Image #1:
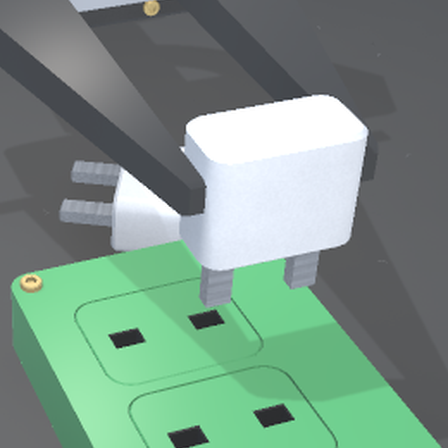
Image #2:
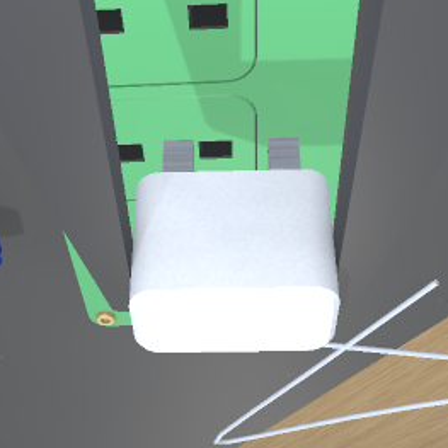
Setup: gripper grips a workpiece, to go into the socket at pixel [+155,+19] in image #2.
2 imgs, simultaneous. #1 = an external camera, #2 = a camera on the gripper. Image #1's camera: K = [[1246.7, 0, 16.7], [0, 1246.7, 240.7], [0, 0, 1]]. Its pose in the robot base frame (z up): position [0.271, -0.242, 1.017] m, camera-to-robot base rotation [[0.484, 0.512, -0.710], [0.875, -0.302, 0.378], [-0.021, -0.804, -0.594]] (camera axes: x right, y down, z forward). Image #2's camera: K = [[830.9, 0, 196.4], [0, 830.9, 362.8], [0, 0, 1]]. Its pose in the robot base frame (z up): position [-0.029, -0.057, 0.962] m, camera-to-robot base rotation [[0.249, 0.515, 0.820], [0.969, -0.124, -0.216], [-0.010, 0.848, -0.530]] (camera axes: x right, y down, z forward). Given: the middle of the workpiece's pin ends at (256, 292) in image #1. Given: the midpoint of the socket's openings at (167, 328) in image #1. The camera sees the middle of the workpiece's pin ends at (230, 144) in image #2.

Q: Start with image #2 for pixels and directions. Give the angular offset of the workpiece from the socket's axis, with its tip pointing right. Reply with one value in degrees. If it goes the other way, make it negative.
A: 0
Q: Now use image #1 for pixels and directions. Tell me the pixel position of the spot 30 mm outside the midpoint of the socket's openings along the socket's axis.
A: (173, 234)
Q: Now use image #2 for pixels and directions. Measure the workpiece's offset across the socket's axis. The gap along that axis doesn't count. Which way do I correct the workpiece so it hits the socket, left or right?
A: left
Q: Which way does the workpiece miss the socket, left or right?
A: right
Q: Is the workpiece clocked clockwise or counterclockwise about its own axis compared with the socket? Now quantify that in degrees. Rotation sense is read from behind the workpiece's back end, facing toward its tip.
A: 1 deg clockwise
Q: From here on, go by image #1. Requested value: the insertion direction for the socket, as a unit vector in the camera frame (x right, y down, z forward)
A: [0.02, 0.80, 0.59]
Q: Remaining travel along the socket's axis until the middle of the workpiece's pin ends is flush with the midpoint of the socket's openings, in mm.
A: 20.3 mm
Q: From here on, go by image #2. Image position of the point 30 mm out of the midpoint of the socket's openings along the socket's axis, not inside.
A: (149, 118)
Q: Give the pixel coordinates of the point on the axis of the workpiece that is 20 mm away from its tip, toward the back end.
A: (232, 215)
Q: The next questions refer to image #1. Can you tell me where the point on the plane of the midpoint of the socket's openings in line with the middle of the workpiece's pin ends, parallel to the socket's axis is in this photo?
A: (249, 356)
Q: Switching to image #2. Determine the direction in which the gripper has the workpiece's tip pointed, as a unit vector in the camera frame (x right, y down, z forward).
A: [0.01, -0.85, 0.53]
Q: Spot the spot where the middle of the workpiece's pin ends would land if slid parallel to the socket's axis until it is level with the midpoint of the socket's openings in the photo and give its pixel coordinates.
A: (229, 80)
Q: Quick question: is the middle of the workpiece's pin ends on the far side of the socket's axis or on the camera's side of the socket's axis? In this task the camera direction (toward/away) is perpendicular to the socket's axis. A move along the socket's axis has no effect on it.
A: Far side
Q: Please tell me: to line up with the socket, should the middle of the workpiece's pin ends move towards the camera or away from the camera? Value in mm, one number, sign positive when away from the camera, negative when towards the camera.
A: -15.2
